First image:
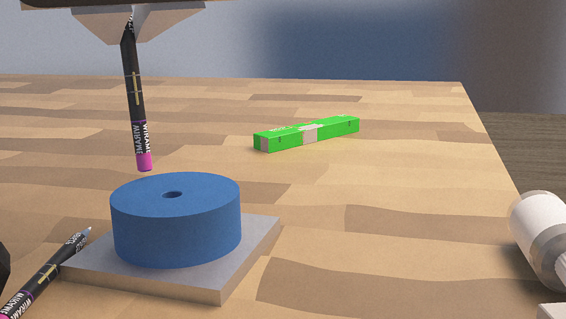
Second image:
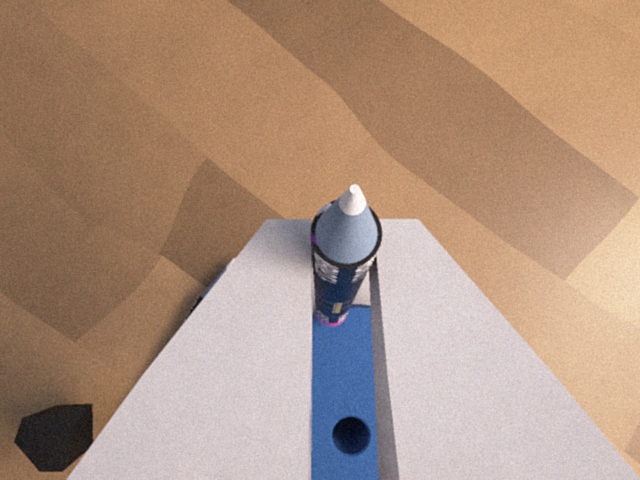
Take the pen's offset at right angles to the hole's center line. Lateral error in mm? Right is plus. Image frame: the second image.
-5.3 mm
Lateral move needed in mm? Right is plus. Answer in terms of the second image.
5.3 mm
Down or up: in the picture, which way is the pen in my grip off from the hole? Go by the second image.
up
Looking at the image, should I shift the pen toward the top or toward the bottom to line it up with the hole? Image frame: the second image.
Shift it toward the bottom of the image.
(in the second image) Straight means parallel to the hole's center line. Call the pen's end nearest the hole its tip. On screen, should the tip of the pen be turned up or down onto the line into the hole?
up
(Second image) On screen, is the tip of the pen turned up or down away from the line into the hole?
down
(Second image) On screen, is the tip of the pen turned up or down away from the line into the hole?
down
